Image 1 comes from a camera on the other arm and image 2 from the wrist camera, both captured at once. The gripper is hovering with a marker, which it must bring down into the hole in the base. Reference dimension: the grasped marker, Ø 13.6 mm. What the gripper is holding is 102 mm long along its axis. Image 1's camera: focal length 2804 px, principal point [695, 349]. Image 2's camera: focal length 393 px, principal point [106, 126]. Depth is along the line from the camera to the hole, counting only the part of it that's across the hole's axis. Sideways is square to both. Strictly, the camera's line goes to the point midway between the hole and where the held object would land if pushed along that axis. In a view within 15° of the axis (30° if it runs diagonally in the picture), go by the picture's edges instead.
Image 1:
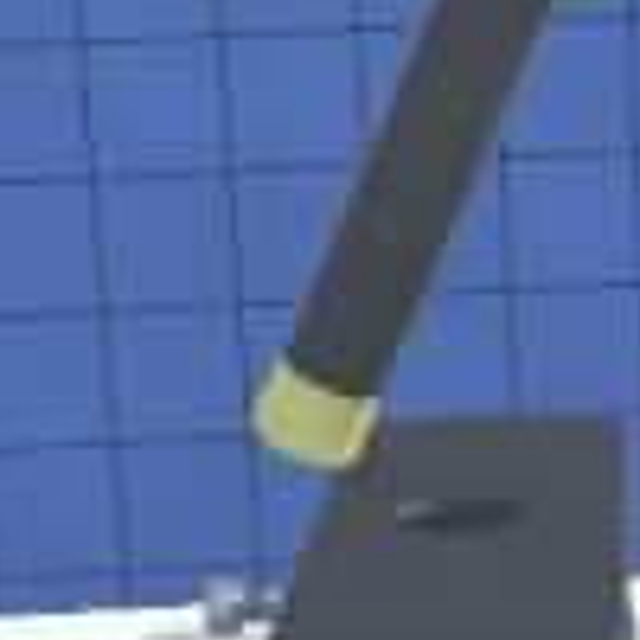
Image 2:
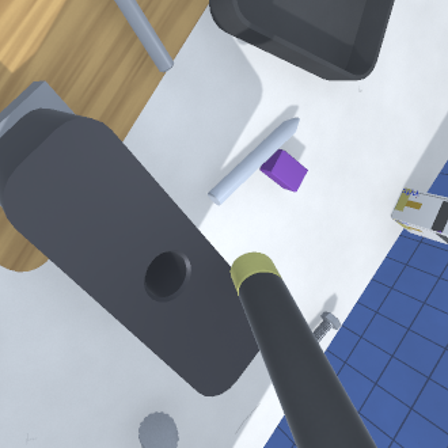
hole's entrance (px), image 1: [458, 514]
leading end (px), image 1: [302, 443]
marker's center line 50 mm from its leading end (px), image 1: [459, 79]
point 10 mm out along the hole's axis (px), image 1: [453, 431]
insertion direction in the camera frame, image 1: [0.04, 0.98, 0.21]
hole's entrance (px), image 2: [168, 275]
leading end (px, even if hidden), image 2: [251, 268]
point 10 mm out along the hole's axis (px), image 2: [186, 292]
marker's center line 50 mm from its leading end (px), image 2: [330, 436]
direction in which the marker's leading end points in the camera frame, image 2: [0.04, -0.31, 0.95]
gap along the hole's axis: 4.7 mm
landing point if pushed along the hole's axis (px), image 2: [241, 262]
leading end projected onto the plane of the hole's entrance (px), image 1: [304, 480]
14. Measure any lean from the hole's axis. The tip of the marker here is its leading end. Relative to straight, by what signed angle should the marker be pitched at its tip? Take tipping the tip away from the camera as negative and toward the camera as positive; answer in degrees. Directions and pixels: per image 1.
+10°
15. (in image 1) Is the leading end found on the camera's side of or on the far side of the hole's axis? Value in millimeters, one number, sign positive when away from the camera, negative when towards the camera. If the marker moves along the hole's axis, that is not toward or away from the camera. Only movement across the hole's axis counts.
20.8
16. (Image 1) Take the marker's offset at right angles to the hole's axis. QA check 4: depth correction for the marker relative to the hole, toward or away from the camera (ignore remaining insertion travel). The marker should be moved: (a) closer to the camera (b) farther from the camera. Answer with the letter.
a
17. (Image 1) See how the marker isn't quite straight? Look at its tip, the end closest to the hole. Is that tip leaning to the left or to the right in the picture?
Left
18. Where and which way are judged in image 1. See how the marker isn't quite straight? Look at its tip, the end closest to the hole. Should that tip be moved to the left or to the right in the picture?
Right
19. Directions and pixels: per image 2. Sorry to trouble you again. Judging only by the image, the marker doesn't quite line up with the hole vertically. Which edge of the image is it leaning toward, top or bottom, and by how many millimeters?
Top, 16.5 mm
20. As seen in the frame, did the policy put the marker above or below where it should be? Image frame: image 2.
Above
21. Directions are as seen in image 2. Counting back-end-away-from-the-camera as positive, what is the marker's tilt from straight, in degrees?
-12 degrees
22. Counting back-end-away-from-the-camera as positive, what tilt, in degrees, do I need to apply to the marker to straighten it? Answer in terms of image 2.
12 degrees
